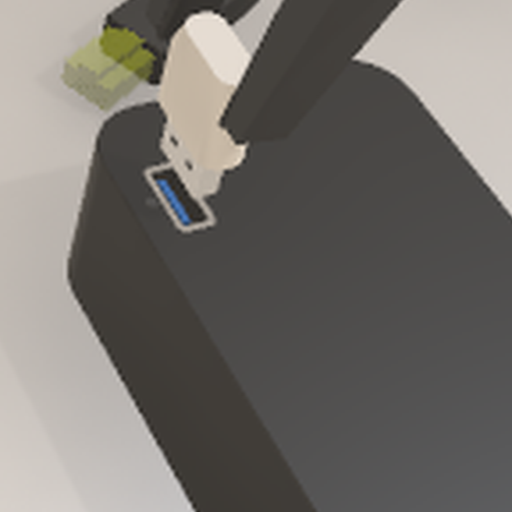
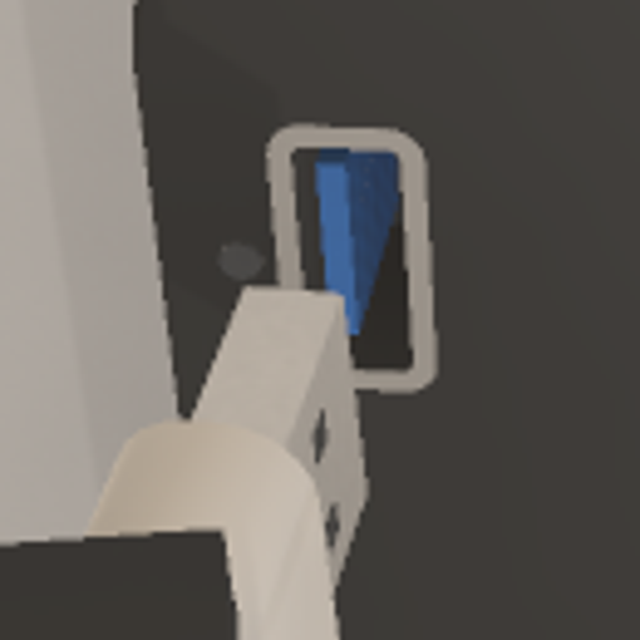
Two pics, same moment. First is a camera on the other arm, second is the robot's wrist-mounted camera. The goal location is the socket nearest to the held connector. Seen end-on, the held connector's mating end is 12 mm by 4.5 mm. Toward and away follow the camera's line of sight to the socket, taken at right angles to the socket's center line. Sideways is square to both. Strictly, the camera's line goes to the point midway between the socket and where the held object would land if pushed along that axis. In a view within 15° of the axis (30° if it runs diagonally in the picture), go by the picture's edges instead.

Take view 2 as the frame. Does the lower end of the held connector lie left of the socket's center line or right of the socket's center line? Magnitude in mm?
left, 0.3 mm
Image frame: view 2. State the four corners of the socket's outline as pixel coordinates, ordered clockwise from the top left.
x=289, y=145, x=400, y=150, x=414, y=373, x=310, y=367
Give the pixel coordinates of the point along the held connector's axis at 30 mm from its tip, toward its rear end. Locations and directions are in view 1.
x=218, y=58
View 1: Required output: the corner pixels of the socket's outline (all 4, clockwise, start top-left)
x=149, y=173, x=175, y=166, x=209, y=220, x=183, y=227
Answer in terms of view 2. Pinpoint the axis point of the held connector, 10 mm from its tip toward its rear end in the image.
x=250, y=547
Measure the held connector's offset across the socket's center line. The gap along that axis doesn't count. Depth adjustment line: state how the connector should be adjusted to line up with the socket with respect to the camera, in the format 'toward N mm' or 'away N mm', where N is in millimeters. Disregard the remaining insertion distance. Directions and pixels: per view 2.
toward 1.0 mm
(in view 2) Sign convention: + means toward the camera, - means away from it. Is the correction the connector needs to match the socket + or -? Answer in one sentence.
The correction is +.
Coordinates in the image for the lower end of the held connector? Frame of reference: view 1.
x=188, y=169
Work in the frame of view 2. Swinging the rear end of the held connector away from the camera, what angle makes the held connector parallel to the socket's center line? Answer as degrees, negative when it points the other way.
-4.7
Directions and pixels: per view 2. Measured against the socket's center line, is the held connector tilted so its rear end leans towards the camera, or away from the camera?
away
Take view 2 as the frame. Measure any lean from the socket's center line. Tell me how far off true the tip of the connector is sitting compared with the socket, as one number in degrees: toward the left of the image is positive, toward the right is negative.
-2.4°
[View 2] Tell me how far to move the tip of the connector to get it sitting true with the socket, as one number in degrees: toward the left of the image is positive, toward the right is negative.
2.4°
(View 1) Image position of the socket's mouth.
x=179, y=196
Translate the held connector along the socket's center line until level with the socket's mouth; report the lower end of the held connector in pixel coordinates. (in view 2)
x=342, y=277
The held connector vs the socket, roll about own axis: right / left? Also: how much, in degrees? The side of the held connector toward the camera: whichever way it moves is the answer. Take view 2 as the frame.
left, 0.9°
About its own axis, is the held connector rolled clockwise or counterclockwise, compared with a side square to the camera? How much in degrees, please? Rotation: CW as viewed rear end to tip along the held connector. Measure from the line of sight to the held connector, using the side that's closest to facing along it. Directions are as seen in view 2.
counterclockwise, 20.9°
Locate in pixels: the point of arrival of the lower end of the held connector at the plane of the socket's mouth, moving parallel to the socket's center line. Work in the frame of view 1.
x=179, y=201
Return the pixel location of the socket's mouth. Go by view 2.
x=353, y=262
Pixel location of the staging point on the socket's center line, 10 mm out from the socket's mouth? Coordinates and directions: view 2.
x=313, y=395
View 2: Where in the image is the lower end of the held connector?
x=308, y=391
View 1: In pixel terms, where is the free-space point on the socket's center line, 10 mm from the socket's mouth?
x=190, y=159
